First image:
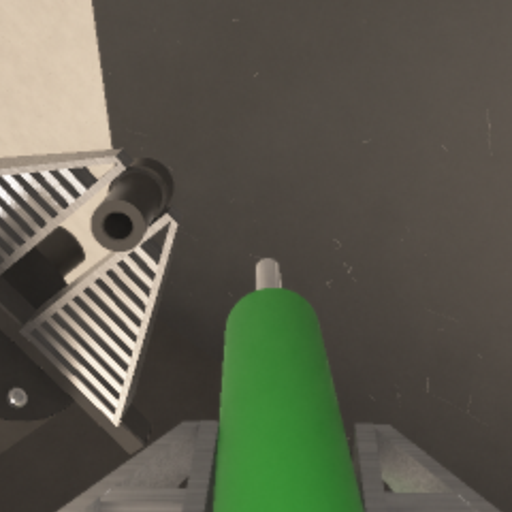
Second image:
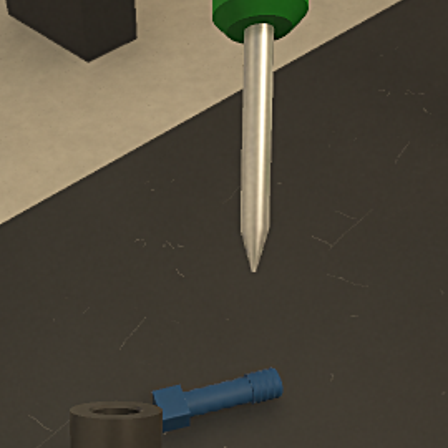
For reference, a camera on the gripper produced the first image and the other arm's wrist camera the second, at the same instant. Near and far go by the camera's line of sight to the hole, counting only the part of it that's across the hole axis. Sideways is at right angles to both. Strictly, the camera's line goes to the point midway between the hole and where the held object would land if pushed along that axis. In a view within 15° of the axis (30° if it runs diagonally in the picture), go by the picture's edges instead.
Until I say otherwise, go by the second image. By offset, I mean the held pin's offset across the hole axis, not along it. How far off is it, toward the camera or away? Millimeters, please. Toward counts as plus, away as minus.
-24 mm
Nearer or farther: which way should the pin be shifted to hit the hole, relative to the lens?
Nearer
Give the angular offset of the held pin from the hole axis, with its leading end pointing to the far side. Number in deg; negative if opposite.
-2.9
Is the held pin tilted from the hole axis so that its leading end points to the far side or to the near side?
near side
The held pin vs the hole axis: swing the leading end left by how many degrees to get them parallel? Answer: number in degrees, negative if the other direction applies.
0.6
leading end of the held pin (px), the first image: (266, 259)
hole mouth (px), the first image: (117, 226)
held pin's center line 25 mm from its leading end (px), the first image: (270, 307)
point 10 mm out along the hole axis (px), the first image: (107, 241)
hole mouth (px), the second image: (116, 409)
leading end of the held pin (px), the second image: (253, 272)
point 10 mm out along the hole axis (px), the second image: (116, 322)
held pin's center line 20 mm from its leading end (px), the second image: (256, 127)
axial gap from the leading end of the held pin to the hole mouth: 16 mm
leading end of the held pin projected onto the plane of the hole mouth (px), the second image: (249, 381)
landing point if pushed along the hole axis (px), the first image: (267, 233)
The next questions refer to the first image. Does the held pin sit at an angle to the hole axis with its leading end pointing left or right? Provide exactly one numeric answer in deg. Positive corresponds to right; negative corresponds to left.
-1.3
